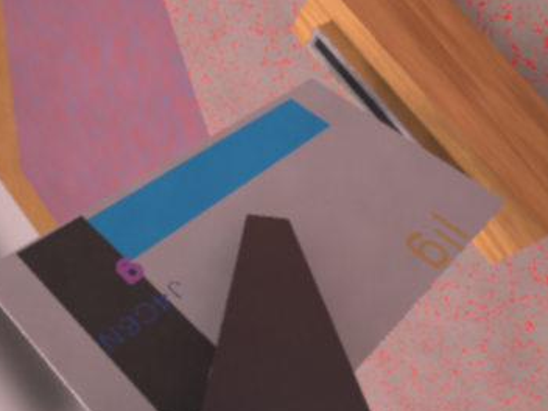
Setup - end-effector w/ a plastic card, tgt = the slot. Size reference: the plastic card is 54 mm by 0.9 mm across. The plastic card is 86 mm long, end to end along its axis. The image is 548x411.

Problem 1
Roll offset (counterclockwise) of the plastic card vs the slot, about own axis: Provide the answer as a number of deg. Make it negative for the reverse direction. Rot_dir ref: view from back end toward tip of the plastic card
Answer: 17.5
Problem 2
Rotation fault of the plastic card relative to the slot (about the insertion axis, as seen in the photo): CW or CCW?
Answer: CCW
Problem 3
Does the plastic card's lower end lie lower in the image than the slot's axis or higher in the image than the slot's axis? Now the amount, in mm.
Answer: Lower, 3.4 mm
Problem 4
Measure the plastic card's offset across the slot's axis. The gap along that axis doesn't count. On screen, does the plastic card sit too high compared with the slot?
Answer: No
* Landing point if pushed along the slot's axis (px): [406, 131]
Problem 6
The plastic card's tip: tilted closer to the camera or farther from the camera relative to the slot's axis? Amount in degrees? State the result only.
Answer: Closer, 1.6°
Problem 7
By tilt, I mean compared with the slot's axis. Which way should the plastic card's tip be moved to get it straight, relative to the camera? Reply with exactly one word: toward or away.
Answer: away
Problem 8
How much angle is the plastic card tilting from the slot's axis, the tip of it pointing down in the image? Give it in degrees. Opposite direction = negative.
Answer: -3.8
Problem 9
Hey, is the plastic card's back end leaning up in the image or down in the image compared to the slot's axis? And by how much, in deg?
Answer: Down, 3.8°
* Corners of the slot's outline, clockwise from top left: [316, 37], [469, 214], [461, 219], [312, 45]
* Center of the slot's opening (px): [387, 126]
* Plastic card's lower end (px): [400, 135]
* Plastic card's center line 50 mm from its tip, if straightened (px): [241, 237]
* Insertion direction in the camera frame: [0.71, -0.48, 0.52]
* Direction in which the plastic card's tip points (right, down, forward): [0.69, -0.54, 0.49]
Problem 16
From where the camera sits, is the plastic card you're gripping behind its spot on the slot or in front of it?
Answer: In front
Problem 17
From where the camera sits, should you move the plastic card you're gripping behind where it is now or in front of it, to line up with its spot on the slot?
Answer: Behind
